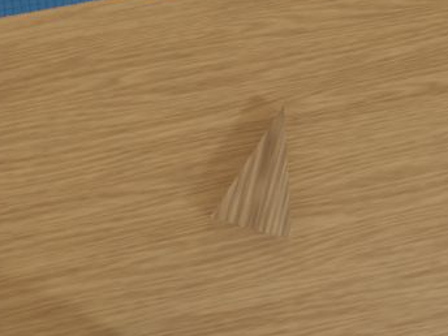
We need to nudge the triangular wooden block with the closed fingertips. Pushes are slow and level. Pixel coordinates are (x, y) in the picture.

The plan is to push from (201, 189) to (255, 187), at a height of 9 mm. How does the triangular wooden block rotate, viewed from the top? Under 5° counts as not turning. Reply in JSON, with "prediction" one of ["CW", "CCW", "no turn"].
{"prediction": "CCW"}
